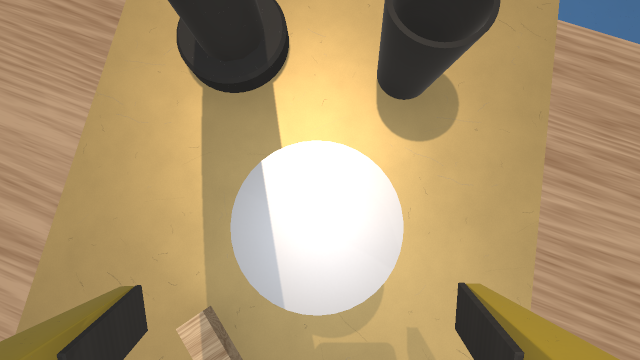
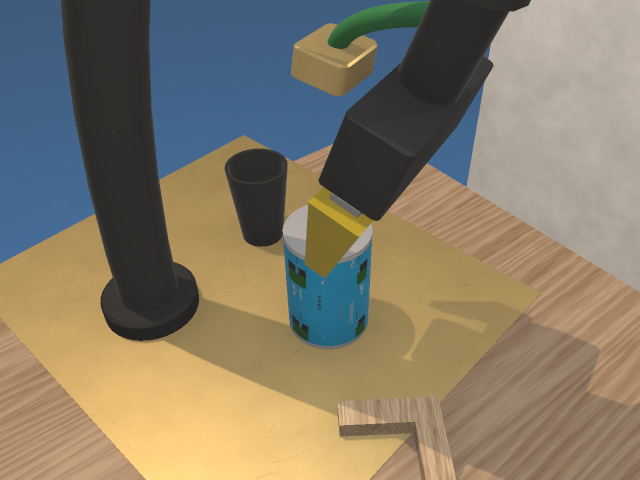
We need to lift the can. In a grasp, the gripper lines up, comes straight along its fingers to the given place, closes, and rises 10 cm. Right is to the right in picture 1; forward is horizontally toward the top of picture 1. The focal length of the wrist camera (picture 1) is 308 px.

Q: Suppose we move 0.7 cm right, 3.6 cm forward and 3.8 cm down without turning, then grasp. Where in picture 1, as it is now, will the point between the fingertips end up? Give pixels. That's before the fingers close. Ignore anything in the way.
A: [321, 209]

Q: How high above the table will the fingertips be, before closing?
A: 9.3 cm

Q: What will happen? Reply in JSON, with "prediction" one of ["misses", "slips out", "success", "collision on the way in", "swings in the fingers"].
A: {"prediction": "success"}

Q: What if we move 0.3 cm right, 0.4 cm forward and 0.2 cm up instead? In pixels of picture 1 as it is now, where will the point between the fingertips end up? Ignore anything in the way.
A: [307, 297]

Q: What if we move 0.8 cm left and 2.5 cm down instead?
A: [286, 291]
